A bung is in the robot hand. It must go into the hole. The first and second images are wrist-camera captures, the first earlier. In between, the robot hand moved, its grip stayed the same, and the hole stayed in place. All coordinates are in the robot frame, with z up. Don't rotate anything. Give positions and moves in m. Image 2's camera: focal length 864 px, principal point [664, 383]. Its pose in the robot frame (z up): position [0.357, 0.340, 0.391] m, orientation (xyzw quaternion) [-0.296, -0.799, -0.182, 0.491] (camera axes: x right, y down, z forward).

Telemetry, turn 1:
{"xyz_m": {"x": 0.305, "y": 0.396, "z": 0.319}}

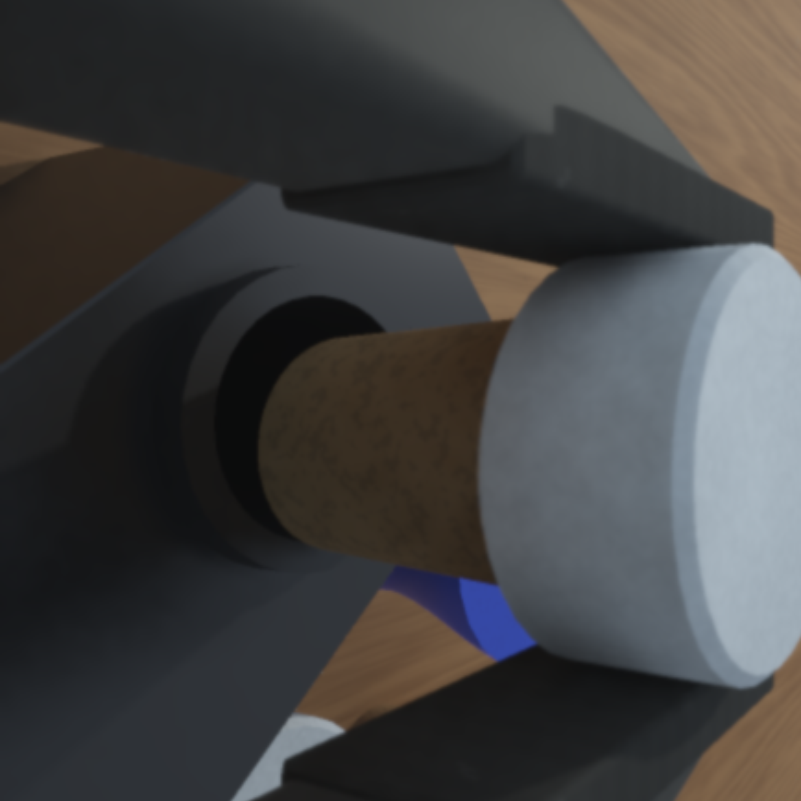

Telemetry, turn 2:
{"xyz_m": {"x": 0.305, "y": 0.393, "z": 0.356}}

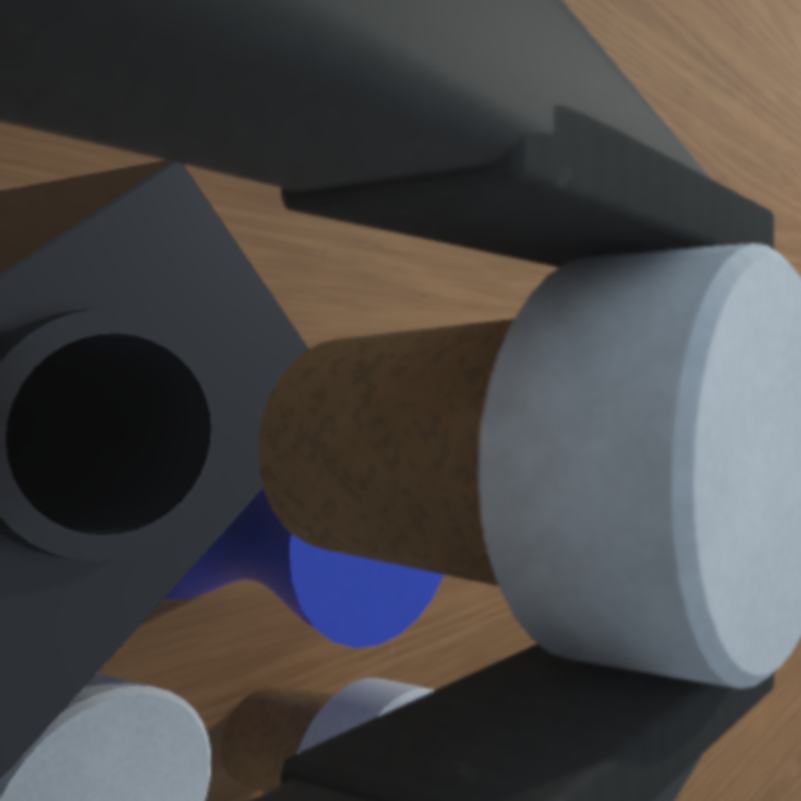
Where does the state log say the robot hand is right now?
{"x": 0.305, "y": 0.393, "z": 0.356}
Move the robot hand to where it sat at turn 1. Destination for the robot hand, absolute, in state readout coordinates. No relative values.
{"x": 0.305, "y": 0.396, "z": 0.319}
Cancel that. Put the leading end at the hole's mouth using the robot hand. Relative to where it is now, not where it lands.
{"x": 0.000, "y": 0.000, "z": -0.038}
